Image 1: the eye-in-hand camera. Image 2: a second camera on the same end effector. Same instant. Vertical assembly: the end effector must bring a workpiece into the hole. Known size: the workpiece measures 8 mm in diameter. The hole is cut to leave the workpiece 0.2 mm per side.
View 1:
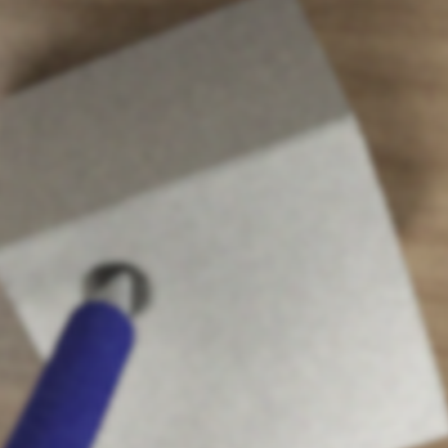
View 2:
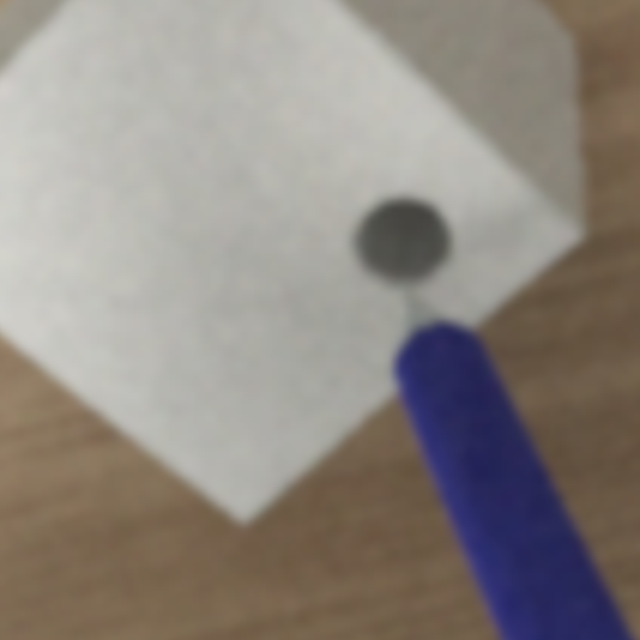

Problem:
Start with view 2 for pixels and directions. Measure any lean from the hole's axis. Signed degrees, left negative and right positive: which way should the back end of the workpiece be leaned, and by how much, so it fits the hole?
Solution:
-13.6°
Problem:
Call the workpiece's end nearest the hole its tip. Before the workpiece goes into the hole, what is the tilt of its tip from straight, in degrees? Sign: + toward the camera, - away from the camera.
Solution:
-5.1°
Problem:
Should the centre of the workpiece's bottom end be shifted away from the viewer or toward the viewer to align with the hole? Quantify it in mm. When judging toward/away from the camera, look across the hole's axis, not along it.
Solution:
3.9 mm toward
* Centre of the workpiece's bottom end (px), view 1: x=124, y=275
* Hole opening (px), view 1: x=114, y=294
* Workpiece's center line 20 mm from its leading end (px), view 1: x=84, y=369
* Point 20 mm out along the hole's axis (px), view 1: x=120, y=396
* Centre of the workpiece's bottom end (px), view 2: x=409, y=294
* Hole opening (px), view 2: x=404, y=243
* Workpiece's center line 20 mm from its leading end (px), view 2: x=460, y=410
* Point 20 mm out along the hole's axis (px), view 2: x=393, y=371
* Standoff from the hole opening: 2.0 mm
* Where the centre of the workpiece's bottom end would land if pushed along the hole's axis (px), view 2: x=410, y=282
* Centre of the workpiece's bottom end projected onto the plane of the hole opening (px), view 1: x=124, y=266
